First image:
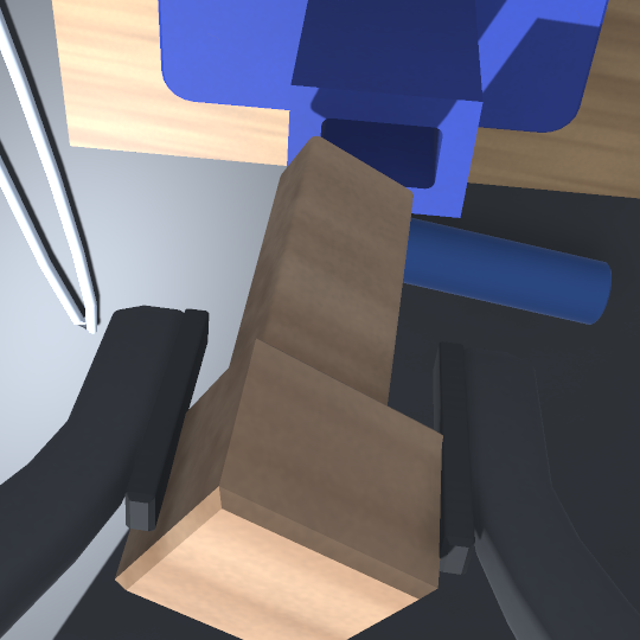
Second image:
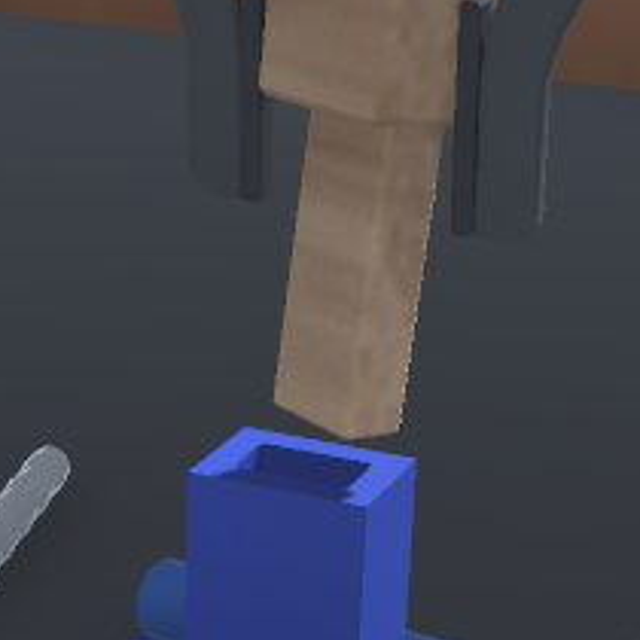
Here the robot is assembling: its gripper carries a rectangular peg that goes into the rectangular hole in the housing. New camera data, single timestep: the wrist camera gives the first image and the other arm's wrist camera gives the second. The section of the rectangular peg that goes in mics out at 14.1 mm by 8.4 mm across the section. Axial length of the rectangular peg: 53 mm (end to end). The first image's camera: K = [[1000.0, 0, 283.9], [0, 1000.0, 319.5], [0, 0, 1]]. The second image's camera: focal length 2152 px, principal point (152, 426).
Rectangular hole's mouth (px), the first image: (379, 154)
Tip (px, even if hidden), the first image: (347, 183)
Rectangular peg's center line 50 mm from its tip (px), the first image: (272, 561)
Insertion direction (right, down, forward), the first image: [0.11, -0.67, 0.73]
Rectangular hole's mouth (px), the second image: (303, 465)
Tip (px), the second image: (334, 419)
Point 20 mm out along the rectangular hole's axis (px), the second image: (310, 303)
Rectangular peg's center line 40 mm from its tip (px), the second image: (382, 78)
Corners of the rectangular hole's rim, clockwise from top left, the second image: (232, 466), (261, 442), (374, 463), (347, 488)
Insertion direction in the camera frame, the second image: [-0.02, 0.93, 0.36]
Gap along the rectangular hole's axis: 6.2 mm
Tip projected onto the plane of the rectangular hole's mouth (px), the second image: (332, 469)
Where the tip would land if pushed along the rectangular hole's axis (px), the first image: (350, 154)
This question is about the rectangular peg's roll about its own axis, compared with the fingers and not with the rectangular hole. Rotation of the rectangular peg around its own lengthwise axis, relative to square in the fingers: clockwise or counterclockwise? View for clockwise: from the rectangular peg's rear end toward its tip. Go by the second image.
Clockwise
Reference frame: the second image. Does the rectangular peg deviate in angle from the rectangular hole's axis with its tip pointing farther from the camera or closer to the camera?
Closer
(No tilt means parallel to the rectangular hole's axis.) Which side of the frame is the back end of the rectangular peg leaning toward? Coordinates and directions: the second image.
Right
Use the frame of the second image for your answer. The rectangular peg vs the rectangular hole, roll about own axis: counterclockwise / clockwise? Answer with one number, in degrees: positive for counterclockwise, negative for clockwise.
-29
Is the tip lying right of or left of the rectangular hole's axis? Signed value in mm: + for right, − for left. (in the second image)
3.4
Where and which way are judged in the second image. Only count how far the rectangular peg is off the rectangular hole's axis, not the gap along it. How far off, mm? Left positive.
-3.4 mm
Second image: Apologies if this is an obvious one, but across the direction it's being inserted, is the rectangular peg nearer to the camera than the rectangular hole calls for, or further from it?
nearer
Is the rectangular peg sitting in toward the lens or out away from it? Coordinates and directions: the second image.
in
